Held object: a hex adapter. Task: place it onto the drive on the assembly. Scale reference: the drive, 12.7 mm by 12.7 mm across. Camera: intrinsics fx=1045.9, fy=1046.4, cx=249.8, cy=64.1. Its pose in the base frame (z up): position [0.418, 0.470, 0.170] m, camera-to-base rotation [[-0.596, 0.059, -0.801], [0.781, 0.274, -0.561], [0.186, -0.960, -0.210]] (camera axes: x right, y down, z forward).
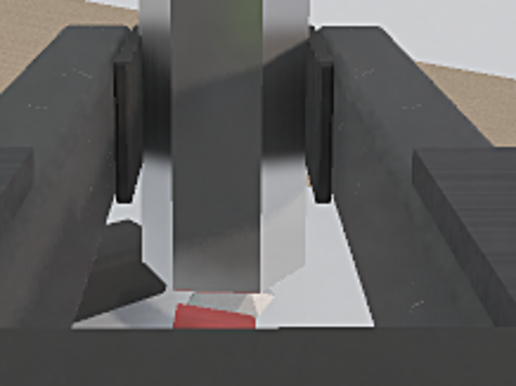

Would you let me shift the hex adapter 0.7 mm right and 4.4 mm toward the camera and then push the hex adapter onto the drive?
No. Tilt the hex adapter's upper end 10.4 deg right, pivoting on its bottom. Roll it 4.9 deg counterclockwise, as seen from its upper end. Then make that move, and push it straight on.

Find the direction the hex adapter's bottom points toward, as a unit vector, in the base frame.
[-0.09, 0.16, -0.98]

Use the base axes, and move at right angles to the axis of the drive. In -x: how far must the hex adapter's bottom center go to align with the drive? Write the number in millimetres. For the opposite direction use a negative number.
-3.2

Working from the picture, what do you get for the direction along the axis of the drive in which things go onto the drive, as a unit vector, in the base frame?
[0.00, 0.00, -1.00]

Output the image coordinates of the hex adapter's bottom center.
(223, 264)

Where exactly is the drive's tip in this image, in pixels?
(215, 327)

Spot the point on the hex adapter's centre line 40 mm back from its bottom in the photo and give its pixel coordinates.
(223, 11)

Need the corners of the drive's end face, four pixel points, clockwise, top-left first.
(176, 302), (254, 315), (257, 354), (172, 340)

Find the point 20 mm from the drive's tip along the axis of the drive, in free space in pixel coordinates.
(239, 206)

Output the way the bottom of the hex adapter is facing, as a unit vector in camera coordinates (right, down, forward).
[-0.01, 0.98, 0.19]

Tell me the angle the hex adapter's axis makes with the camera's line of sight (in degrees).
68.2 deg

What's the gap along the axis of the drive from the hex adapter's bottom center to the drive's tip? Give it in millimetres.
8.5 mm

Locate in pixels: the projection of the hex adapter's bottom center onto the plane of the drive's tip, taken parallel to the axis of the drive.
(213, 314)
